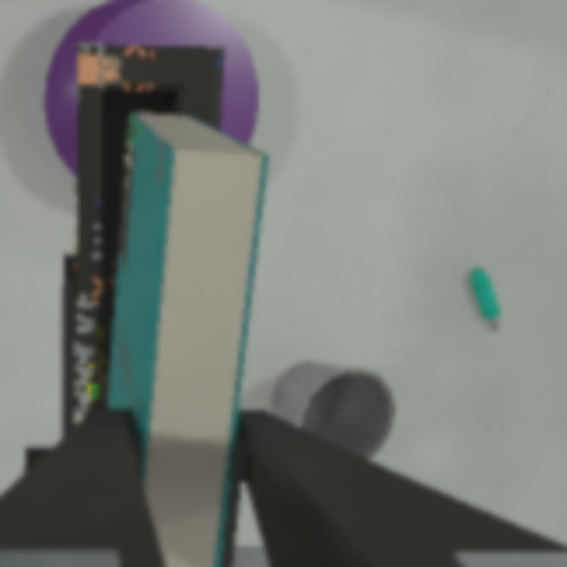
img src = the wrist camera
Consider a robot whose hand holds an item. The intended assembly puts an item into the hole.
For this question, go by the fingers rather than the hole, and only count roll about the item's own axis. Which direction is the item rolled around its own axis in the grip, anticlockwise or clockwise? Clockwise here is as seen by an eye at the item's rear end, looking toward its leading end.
Clockwise
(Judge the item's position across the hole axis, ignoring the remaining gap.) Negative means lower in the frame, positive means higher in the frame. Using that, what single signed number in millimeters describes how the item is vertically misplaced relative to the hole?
-3 mm
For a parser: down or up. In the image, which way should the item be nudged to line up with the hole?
up
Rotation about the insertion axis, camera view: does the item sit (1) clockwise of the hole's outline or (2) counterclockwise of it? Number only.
1
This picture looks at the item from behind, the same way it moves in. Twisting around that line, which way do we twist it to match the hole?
Counterclockwise.
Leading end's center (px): [144, 316]
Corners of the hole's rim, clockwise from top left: [102, 89], [178, 91], [163, 472], [96, 472]
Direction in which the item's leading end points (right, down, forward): [-0.03, -0.37, 0.93]
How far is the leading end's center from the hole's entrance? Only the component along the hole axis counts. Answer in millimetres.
Can't tell exactly from nearly end-on: probably 0 to 17 mm. A look from the side would settle it.
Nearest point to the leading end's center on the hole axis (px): [137, 303]
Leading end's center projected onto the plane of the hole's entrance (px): [141, 306]
